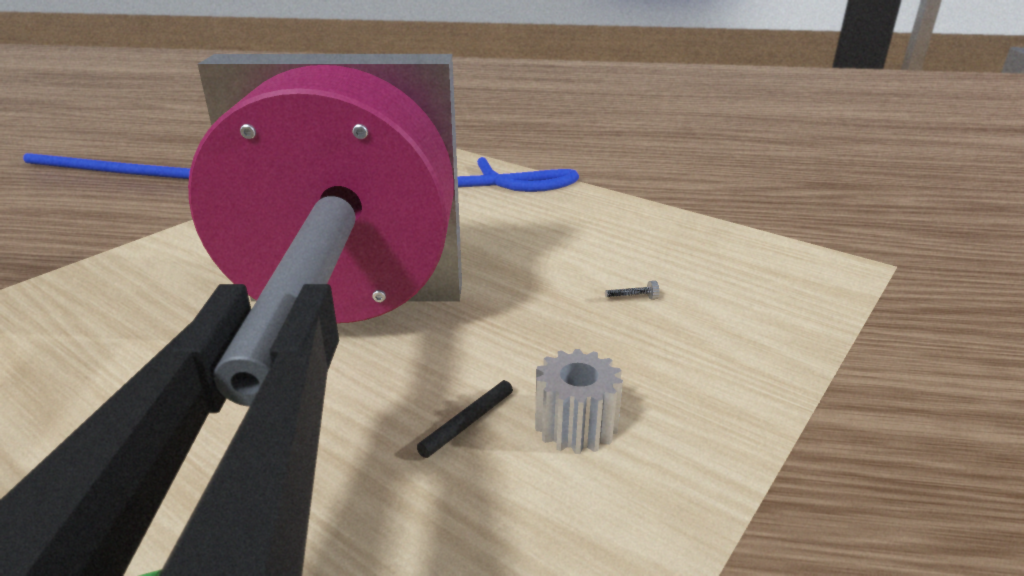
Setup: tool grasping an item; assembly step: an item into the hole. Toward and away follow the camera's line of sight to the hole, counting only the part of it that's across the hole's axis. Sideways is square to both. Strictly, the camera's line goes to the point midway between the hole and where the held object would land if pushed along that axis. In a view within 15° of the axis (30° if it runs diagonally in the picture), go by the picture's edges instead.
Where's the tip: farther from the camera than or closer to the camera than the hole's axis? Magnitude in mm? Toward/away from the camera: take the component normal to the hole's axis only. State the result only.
farther, 0.8 mm
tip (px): (334, 216)
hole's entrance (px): (340, 205)
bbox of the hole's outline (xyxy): [319, 186, 361, 224]
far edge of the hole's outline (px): (331, 222)
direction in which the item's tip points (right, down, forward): [0.00, -0.51, 0.86]
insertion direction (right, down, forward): [0.00, -0.51, 0.86]
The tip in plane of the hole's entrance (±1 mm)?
no
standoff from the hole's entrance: 6.4 mm
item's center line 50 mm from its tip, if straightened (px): (287, 304)
